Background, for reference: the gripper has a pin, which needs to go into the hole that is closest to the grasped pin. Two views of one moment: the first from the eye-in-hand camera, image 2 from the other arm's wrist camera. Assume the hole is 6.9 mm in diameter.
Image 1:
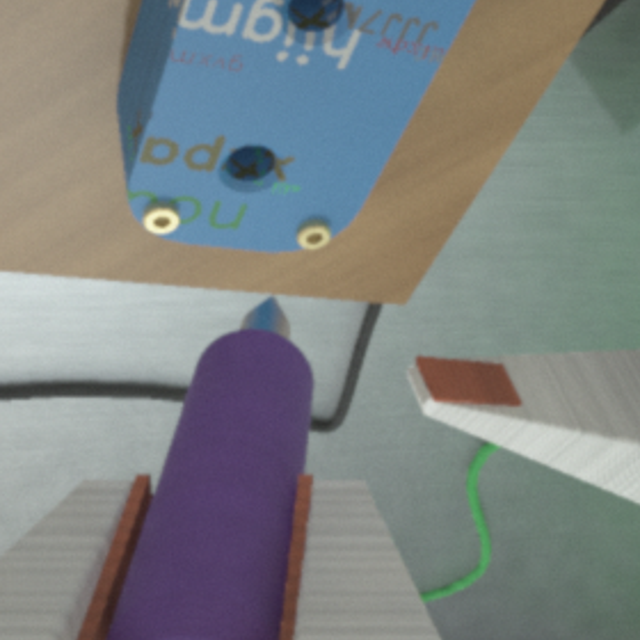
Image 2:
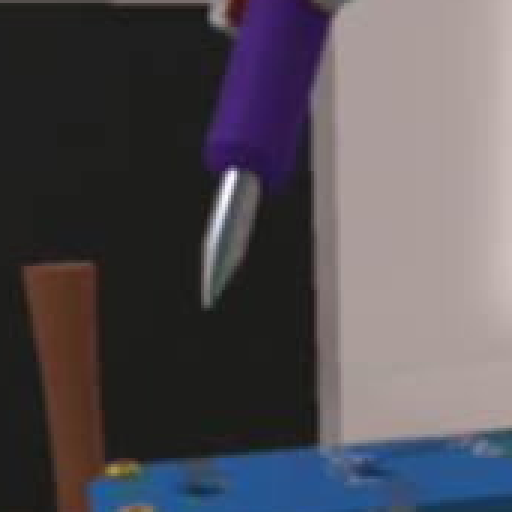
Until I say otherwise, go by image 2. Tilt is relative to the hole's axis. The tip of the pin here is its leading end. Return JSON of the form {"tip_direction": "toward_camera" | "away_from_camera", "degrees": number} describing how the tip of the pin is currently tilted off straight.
{"tip_direction": "toward_camera", "degrees": 26}
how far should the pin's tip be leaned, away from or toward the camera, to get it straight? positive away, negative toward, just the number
+26°
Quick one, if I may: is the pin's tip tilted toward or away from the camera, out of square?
Toward
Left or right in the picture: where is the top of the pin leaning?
Right
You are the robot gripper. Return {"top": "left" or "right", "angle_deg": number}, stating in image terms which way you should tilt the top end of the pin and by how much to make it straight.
{"top": "left", "angle_deg": 19}
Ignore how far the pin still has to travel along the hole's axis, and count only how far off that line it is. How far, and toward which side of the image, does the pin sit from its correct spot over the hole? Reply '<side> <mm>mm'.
right 2.0mm
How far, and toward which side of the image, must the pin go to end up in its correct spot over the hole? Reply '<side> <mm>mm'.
left 2.0mm
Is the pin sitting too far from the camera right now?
Yes
